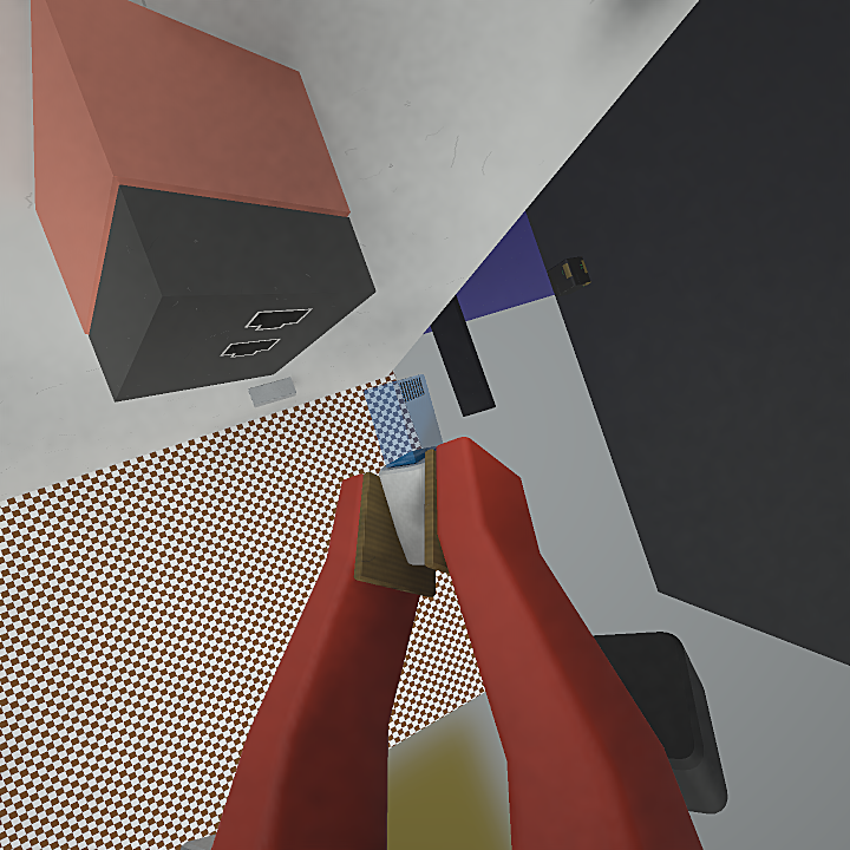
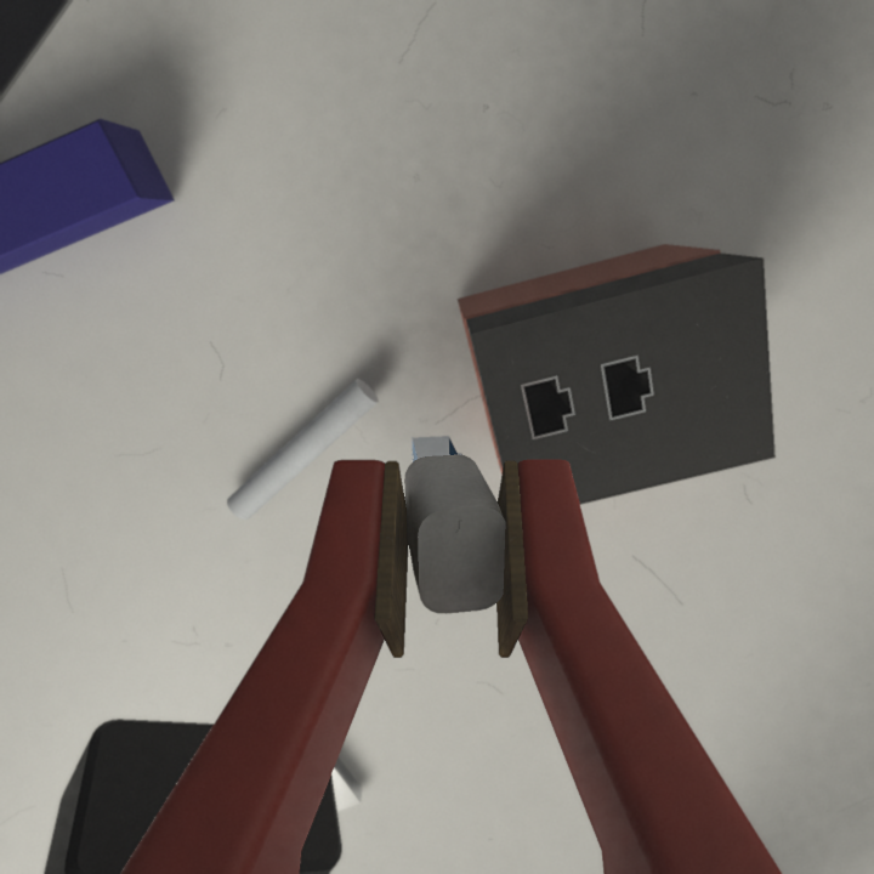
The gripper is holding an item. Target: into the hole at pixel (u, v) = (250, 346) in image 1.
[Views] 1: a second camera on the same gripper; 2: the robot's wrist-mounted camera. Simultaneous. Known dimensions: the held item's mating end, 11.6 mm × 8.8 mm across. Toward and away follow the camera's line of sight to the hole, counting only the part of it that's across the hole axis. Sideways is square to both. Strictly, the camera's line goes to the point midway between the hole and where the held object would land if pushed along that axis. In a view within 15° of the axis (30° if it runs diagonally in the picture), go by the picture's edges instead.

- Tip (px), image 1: [394, 381]
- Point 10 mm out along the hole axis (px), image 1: [265, 384]
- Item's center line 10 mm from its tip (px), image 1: [409, 432]
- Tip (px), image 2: [430, 466]
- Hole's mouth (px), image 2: [623, 388]
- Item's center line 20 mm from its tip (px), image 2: [446, 514]
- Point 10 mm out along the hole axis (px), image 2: [639, 402]
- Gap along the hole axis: 2.40 cm
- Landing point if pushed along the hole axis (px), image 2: [430, 422]
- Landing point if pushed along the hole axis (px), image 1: [350, 259]
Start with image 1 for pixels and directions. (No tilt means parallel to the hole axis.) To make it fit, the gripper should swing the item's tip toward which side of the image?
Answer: Left
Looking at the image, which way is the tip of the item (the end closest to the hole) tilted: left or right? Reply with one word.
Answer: right
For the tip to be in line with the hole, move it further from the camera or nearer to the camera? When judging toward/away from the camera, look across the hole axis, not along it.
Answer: Further
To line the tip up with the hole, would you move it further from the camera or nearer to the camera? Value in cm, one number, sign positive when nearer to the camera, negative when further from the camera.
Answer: -3.38
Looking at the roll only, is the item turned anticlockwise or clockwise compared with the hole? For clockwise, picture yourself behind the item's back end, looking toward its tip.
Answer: Clockwise
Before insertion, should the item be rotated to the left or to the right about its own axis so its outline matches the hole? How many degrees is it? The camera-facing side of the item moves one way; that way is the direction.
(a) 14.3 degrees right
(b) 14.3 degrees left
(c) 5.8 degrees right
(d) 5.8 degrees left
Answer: b
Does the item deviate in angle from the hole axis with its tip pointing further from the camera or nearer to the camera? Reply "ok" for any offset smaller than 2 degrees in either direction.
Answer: Nearer
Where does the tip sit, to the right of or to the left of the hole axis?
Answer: Right
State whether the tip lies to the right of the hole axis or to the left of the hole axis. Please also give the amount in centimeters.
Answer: Right, 2.59 cm
